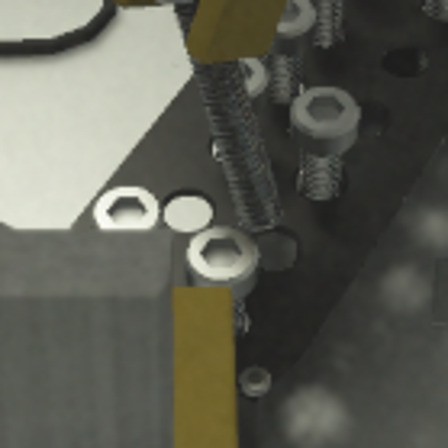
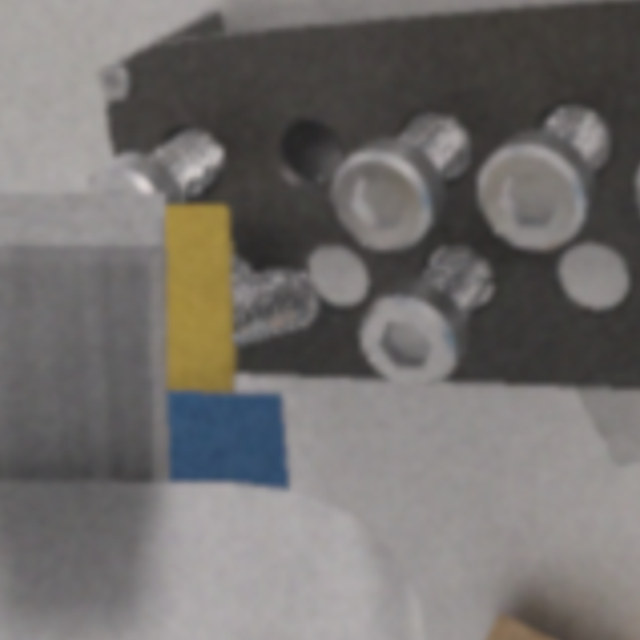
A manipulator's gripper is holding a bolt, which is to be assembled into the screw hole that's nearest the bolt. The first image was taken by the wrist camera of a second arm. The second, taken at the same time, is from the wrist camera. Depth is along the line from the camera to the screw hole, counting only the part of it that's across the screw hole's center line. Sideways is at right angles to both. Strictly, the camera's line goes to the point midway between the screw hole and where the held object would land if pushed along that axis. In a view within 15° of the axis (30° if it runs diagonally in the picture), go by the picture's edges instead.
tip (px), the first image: x=262, y=218
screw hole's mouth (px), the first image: x=273, y=247
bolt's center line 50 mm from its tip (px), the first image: x=201, y=15
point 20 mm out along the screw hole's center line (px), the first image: x=274, y=190
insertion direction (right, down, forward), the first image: [0.05, 0.54, 0.84]
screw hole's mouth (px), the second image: x=334, y=279
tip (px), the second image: x=293, y=297
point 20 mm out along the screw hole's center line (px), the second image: x=284, y=331
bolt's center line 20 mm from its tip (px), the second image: x=244, y=309
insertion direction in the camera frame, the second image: [0.50, -0.45, 0.74]
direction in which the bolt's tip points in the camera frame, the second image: [0.45, -0.12, 0.88]
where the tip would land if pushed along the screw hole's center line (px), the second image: x=321, y=268
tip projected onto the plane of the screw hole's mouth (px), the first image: x=261, y=250
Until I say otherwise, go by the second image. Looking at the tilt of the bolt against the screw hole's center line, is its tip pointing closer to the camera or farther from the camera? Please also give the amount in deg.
farther, 18.1 degrees
